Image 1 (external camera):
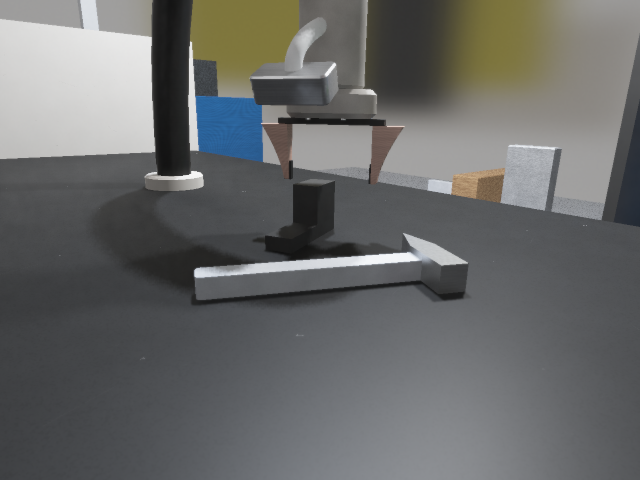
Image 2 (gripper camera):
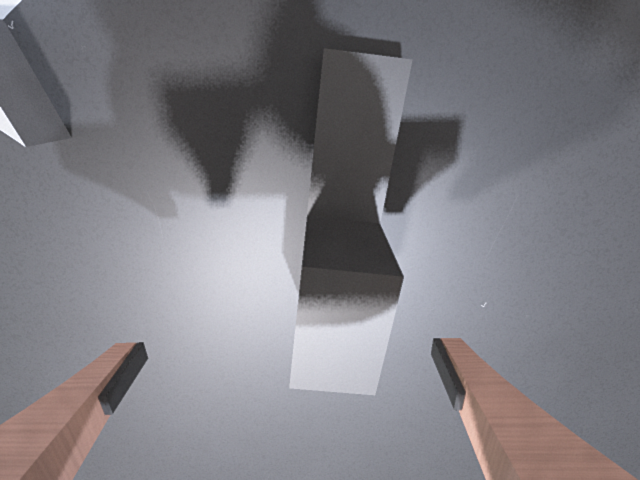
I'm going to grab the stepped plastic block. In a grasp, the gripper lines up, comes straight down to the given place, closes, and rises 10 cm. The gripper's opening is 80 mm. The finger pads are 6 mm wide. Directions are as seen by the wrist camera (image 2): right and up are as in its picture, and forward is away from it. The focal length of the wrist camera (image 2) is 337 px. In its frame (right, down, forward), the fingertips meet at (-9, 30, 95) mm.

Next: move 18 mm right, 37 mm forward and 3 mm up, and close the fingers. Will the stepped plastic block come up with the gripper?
Yes

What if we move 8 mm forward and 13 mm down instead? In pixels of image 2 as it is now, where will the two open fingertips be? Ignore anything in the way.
(159, 383) and (422, 379)

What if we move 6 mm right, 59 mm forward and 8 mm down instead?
(227, 325) and (402, 323)

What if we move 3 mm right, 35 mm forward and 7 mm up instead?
(201, 300) and (409, 297)

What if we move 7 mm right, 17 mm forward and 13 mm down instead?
(193, 372) and (434, 369)
